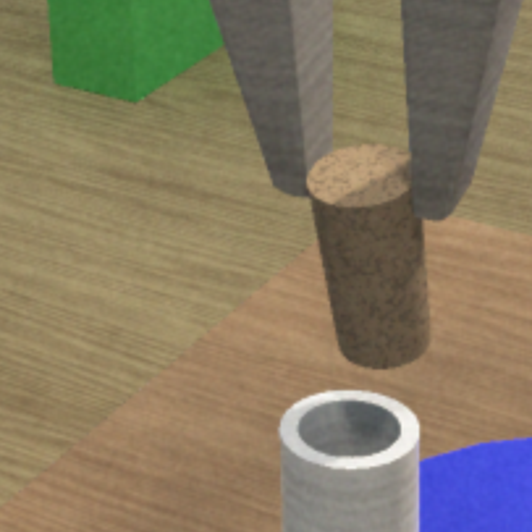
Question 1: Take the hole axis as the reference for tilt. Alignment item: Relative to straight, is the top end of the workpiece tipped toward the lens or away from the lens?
The top end is tipped 7° toward the lens.
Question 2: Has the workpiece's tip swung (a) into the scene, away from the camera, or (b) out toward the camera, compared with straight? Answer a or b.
a
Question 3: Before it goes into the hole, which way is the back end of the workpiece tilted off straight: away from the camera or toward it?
The back end is tilted 7° toward the camera.
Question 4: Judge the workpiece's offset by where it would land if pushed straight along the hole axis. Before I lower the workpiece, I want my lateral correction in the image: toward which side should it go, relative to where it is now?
The left.
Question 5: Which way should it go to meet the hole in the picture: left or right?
Left
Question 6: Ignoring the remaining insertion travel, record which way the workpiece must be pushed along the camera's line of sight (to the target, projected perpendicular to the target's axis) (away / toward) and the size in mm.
Toward, 6.1 mm
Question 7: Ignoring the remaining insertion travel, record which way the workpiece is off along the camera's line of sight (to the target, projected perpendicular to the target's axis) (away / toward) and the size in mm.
Away, 6.1 mm
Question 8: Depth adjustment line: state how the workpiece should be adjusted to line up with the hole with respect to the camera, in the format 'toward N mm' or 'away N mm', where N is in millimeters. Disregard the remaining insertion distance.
toward 6.1 mm
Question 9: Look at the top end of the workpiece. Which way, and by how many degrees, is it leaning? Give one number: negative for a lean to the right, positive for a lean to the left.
+6°
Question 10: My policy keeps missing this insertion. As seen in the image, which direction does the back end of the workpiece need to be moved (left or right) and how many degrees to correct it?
Right, 6 degrees
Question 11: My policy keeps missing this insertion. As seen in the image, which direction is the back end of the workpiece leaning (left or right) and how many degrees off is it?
Left, 6 degrees
